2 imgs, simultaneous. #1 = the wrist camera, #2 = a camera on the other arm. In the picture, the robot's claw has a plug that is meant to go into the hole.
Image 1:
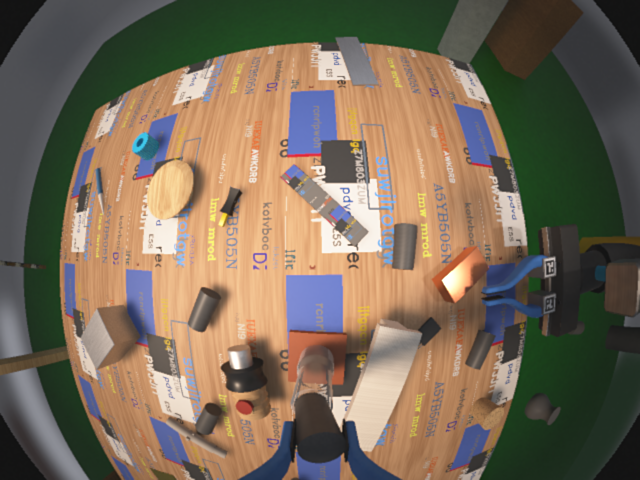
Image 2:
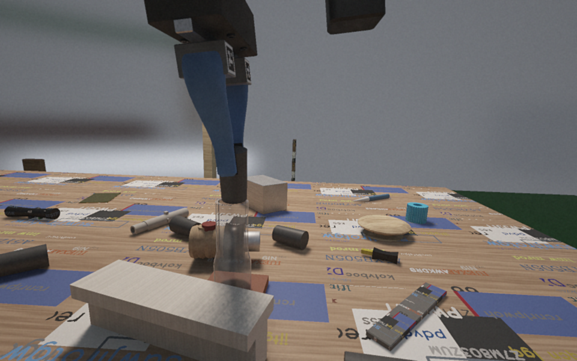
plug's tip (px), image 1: (311, 405)
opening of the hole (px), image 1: (311, 406)
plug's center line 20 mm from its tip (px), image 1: (316, 426)
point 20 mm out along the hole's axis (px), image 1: (309, 427)
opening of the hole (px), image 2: (231, 200)
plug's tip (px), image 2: (234, 198)
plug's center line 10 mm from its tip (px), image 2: (233, 185)
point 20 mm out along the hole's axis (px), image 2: (231, 173)
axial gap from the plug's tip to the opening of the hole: 1.9 mm
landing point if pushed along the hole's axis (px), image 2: (234, 200)
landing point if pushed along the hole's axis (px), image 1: (311, 403)

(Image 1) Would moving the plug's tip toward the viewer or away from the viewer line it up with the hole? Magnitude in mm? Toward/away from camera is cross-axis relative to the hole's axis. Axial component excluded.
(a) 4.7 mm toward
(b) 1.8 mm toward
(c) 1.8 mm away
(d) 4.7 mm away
c

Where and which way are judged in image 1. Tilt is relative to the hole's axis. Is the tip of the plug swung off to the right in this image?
No.

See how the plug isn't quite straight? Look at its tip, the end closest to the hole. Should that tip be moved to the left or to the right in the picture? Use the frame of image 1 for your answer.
Right
